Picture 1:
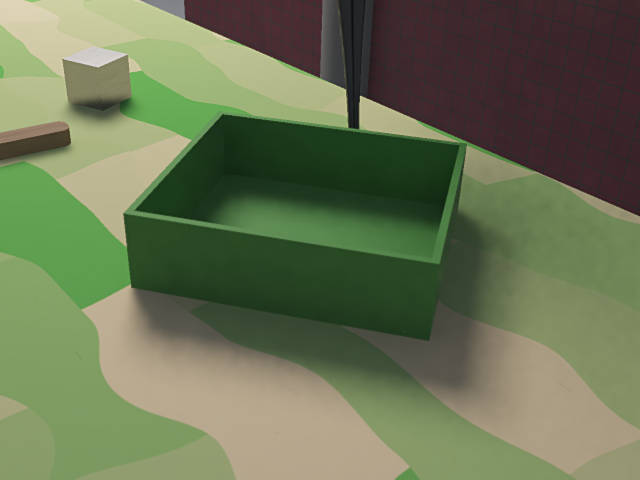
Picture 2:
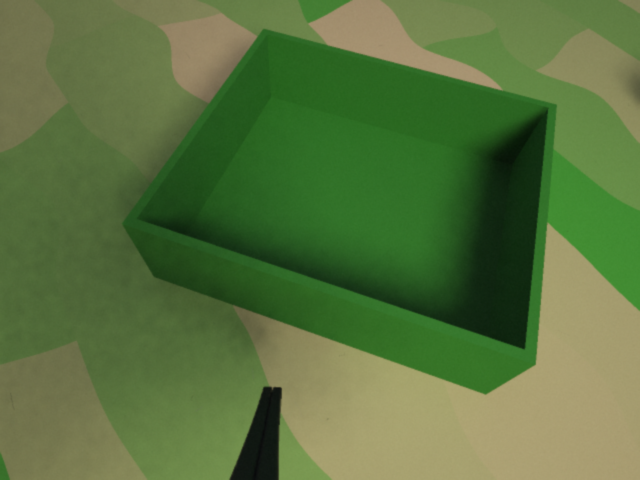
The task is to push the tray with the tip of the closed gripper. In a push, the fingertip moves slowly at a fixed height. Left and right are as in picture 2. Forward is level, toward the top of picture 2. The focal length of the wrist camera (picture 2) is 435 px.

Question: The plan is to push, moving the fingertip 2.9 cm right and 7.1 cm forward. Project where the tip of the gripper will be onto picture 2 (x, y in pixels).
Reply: [346, 231]

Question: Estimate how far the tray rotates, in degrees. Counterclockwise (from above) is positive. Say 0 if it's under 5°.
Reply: 0
